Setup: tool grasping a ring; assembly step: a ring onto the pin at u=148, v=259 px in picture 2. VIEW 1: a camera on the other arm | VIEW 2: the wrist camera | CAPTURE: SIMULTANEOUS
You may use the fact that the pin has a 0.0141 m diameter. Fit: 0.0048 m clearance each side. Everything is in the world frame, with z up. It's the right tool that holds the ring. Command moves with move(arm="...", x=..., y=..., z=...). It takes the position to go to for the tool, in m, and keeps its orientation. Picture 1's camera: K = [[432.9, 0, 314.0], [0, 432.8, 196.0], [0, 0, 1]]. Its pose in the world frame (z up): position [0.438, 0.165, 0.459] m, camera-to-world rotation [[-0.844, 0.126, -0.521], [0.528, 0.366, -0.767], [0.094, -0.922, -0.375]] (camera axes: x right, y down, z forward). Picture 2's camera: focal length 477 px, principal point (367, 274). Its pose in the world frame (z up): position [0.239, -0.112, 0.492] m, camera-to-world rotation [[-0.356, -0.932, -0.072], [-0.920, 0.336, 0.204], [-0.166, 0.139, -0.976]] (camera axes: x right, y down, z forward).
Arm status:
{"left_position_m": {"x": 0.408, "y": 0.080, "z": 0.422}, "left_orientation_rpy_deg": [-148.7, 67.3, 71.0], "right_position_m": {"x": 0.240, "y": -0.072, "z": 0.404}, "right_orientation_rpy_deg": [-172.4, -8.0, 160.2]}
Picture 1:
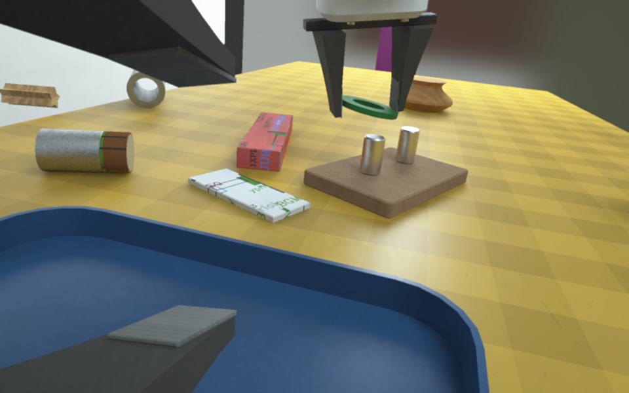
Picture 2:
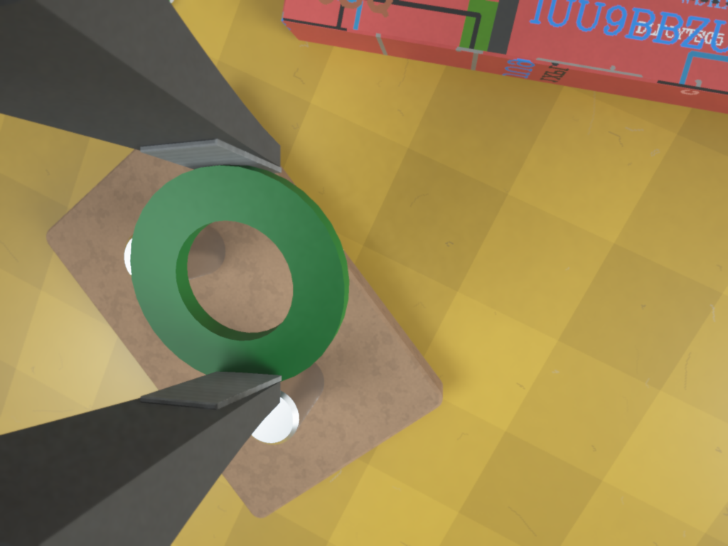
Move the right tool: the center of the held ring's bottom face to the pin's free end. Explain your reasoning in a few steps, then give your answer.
Now at {"x": 0.240, "y": -0.072, "z": 0.404}
Move by {"x": 0.012, "y": 0.025, "z": -0.012}
x: 0.240 + 0.012 = 0.252
y: -0.072 + 0.025 = -0.047
z: 0.404 - 0.012 = 0.392
=> move(arm="right", x=0.252, y=-0.047, z=0.392)
